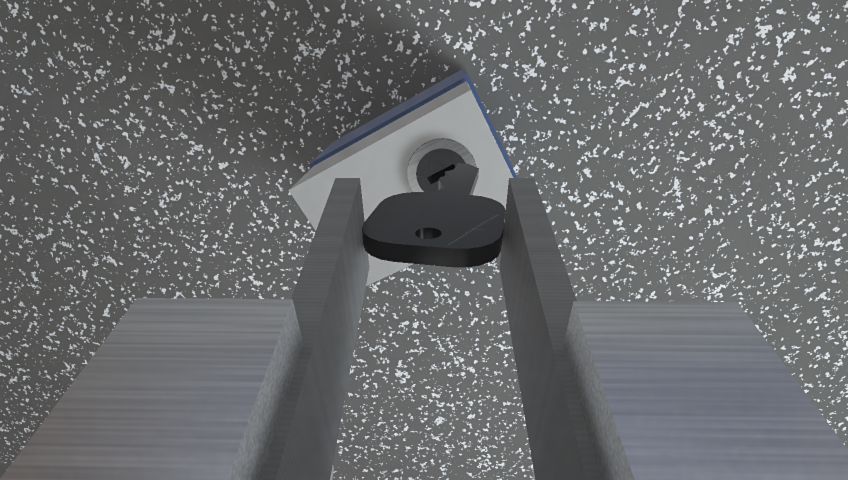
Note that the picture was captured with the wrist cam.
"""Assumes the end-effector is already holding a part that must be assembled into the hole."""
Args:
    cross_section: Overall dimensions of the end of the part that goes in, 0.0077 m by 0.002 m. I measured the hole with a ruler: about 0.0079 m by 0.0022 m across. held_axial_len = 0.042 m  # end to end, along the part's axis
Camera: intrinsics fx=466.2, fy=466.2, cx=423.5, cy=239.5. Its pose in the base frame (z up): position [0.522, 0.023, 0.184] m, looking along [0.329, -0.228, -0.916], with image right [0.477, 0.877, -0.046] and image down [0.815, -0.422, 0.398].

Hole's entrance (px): x=442, y=174
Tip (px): x=462, y=167
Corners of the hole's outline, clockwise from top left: x=426, y=177, x=453, y=163, x=457, y=171, x=430, y=184
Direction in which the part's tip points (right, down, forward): [0.21, -0.43, 0.88]

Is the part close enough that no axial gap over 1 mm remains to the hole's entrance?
No
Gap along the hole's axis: 18 mm

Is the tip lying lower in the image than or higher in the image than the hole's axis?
Higher

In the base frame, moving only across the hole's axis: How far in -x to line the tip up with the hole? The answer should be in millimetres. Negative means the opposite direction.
-4

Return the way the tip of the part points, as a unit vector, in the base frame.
[0.04, 0.16, -0.99]

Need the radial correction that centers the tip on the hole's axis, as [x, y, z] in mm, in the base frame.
[3.6, -7.3, 0.0]

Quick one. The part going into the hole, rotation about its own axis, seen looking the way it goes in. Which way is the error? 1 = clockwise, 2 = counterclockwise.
1

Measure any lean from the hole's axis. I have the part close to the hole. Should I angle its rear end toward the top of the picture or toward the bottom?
Top

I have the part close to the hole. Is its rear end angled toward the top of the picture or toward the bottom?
Bottom
